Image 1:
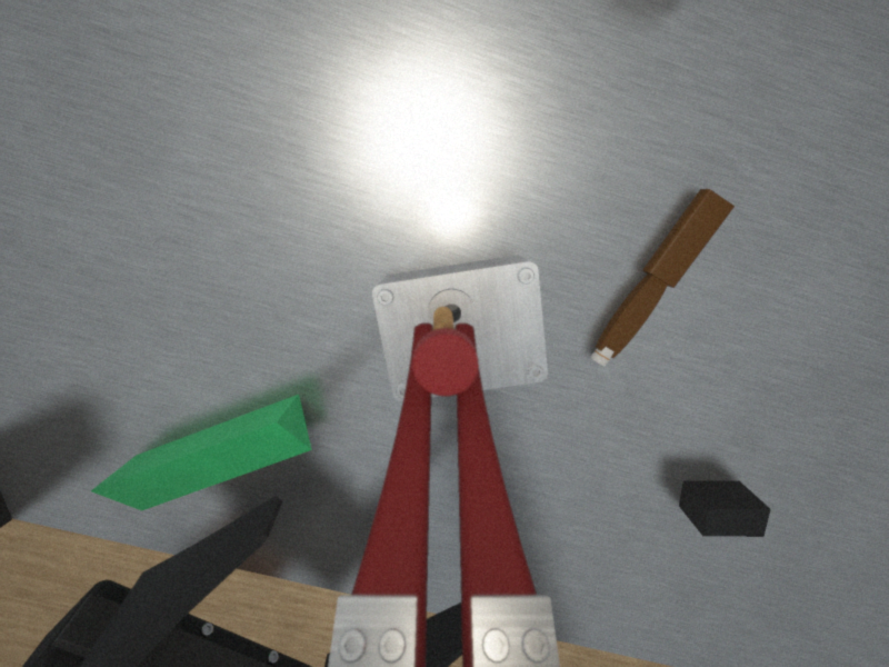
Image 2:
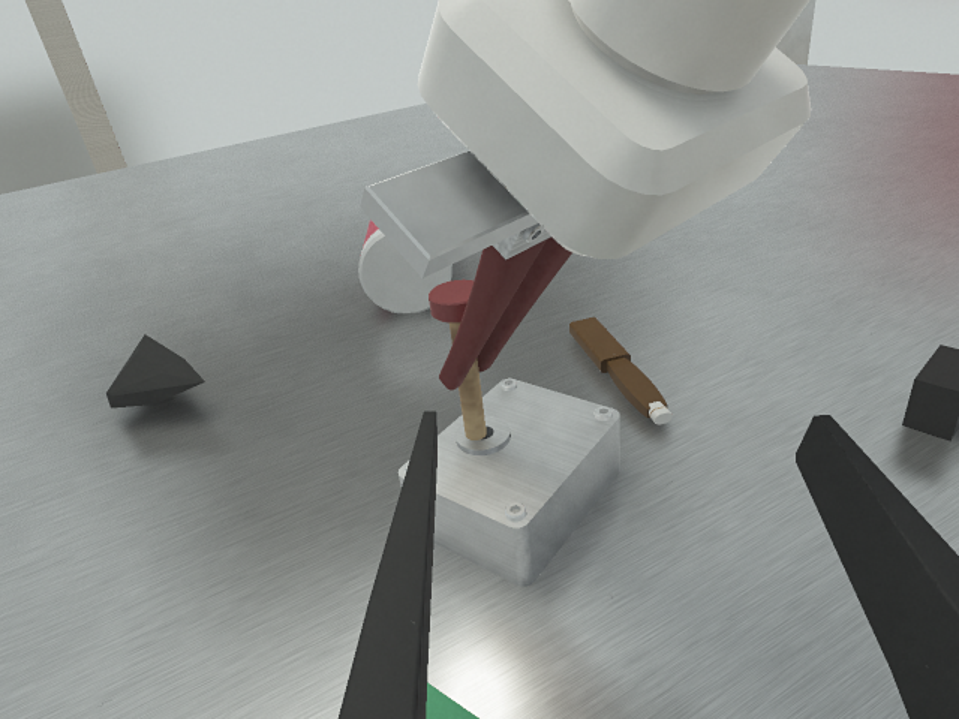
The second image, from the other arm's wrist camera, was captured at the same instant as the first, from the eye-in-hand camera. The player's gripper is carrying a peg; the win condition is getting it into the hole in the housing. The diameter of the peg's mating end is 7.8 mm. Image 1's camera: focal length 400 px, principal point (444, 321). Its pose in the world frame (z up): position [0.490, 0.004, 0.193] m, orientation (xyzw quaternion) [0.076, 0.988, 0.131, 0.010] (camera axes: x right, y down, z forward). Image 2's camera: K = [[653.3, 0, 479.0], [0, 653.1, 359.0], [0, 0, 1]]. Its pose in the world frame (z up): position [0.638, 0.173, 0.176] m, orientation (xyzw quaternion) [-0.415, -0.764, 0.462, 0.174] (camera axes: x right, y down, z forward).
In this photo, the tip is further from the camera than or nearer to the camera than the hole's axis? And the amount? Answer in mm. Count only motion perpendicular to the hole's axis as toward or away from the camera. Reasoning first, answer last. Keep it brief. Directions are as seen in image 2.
Image 2: tip at (475, 433), hole at (482, 432)
Image 1: tip at (442, 315), hole at (451, 313)
Let g be the gap along the axis, d the offset away from image 2's camera, and s the offset to the right in image 2
s ≈ -2.5 mm
In image 2 it looks -0.1 mm out along the axis: 0.8 g + 0.6 d = -0.1
In image 1 it looks 0.6 mm out along the axis: 0.24 g - 0.7 d + 0.67 s = 0.6
Solving: g = 1.8 mm, d = -2.6 mm
=> nearer, 2.6 mm
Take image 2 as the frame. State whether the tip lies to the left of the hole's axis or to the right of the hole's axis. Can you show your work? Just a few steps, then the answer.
Tip at (475, 433), hole at (482, 432)
Gap along the axis ≈ 1.9 mm
Pushed straight in, it lands at (476, 437)
Its miss has a component of 6.8 px to the left
Scale that way ≈ 2.72 px/mm
Offset = 6.8 / 2.72 = 2.5 mm
=> left
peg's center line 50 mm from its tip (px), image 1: (445, 357)
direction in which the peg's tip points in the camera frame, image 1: [-0.02, -0.26, 0.97]
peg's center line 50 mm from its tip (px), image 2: (459, 311)
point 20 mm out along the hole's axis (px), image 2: (476, 387)
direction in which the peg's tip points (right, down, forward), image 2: [0.11, 0.86, 0.50]
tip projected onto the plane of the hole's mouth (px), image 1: (442, 314)
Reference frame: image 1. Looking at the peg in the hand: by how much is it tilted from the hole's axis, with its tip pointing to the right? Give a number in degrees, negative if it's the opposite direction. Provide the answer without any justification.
-1
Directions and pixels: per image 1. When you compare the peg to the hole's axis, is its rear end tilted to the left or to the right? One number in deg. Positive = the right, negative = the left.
+1
